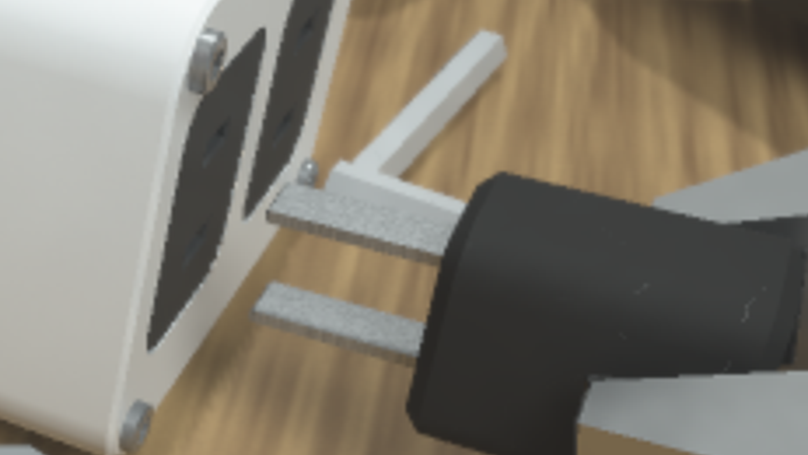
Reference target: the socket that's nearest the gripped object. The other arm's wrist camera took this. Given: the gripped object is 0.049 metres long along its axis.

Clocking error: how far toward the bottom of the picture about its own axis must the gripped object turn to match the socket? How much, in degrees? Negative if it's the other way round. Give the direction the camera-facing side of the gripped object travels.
-3
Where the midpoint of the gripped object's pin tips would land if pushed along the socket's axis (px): (196, 230)

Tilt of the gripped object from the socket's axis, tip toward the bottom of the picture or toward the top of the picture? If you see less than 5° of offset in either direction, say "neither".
neither

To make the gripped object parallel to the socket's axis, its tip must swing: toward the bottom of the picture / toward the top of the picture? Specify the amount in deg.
Up, 2°

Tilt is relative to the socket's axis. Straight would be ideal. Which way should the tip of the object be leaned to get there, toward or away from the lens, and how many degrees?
Toward the lens, 2°

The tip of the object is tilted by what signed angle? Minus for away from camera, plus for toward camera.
-2°
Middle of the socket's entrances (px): (206, 193)

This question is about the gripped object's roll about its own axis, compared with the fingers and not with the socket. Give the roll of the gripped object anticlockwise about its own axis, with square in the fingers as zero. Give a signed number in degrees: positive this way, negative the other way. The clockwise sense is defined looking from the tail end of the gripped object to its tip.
-8
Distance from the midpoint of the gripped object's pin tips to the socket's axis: 4 mm
